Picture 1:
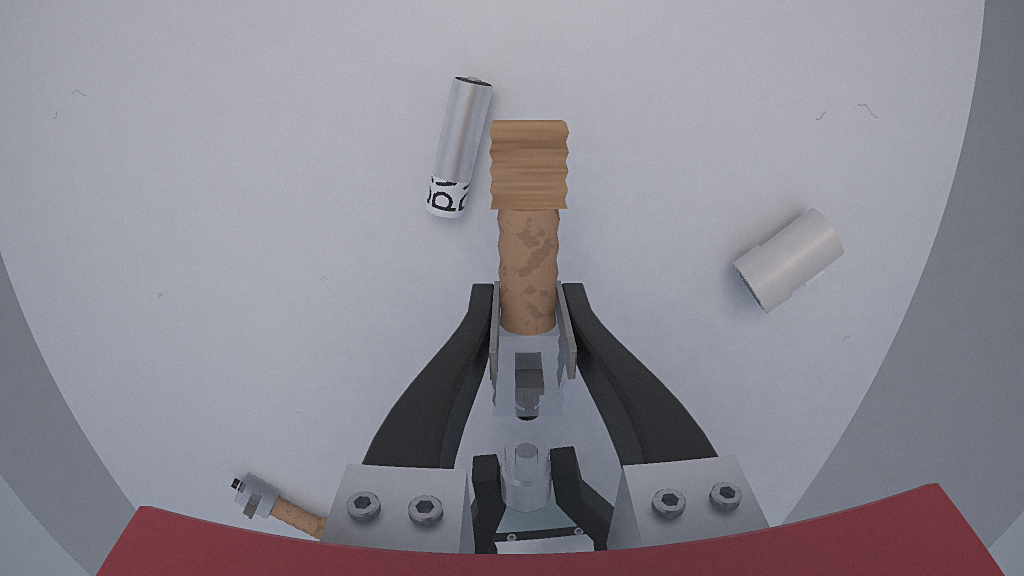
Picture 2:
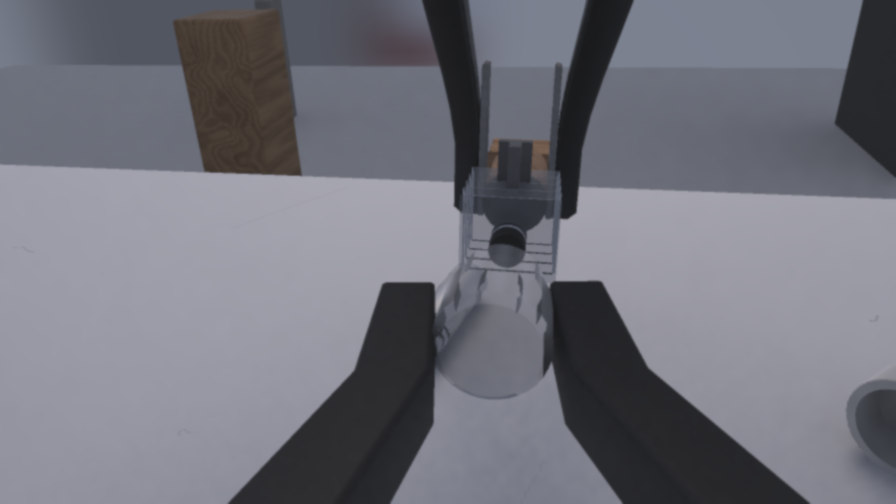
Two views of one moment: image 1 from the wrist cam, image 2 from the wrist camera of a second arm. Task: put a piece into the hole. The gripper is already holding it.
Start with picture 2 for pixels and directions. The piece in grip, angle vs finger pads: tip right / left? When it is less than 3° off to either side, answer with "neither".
neither
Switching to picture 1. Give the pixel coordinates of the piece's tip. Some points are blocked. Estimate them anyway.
[527, 413]
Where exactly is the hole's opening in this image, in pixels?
[526, 450]
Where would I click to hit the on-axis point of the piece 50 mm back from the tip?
[528, 265]
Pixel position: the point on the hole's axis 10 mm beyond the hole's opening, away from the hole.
[526, 428]
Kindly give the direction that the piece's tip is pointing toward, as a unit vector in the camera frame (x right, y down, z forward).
[0.01, 0.91, 0.41]
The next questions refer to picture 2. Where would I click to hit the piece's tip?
[506, 251]
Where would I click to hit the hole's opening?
[501, 284]
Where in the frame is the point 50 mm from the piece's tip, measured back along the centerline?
[517, 184]
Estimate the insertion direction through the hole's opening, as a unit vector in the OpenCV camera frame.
[-0.14, 0.36, -0.92]
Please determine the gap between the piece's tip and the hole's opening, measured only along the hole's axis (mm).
16.1 mm
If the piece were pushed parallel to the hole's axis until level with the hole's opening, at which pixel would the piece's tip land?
[501, 284]
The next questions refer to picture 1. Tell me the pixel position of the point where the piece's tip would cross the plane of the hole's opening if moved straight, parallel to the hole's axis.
[526, 450]
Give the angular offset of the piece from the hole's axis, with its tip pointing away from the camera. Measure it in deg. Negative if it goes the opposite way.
0
